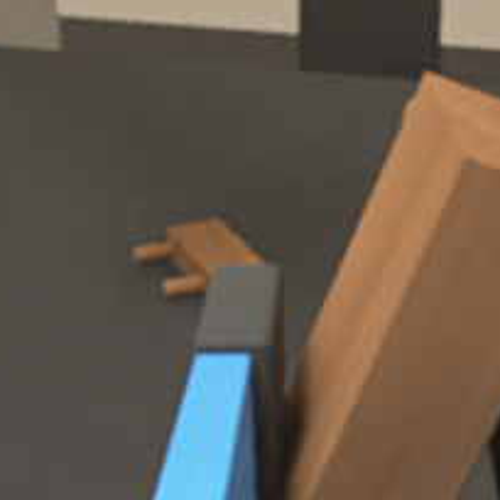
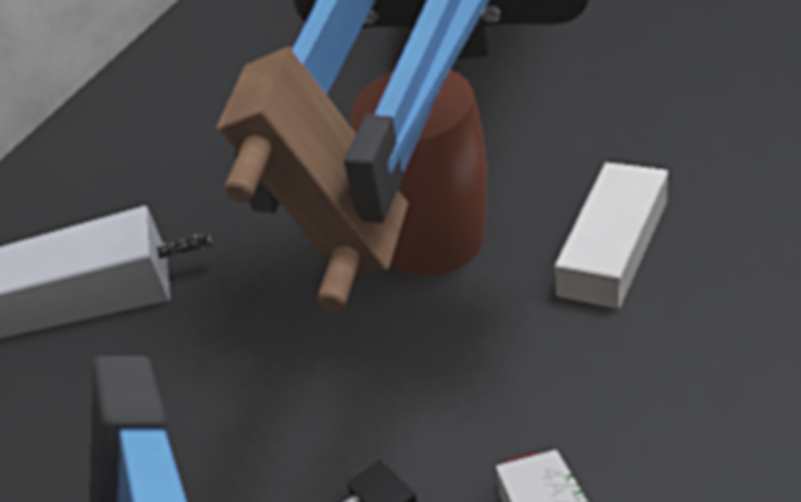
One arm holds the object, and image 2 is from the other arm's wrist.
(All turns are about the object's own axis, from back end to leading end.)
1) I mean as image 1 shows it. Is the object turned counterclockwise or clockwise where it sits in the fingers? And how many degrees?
22° clockwise

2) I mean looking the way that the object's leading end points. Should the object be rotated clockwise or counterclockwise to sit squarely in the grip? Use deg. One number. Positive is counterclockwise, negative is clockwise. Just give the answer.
22
